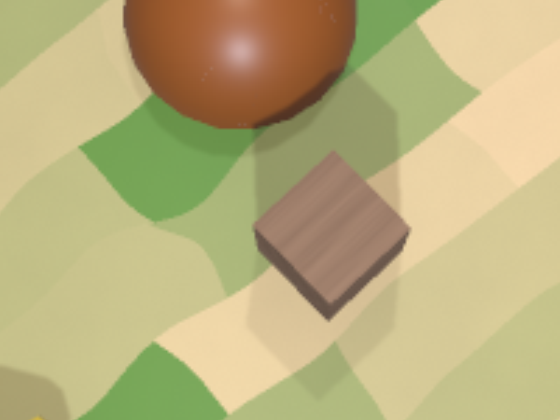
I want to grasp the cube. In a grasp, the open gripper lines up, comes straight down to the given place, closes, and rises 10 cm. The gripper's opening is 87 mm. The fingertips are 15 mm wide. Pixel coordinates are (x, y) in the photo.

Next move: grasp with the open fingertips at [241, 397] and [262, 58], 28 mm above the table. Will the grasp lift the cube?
No
